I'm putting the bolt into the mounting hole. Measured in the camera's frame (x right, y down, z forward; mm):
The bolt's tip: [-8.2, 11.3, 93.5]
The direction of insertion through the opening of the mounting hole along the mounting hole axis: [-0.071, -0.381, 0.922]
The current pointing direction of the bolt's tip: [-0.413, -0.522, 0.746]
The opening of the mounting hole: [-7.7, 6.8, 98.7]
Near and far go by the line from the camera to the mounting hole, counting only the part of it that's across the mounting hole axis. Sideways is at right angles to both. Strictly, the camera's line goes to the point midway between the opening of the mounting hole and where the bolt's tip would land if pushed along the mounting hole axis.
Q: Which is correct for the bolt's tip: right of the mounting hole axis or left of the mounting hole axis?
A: Left

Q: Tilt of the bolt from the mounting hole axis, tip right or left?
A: Left

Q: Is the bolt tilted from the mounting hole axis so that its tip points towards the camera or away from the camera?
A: Towards

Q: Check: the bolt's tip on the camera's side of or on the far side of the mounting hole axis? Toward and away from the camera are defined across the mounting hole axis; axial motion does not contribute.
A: Far side
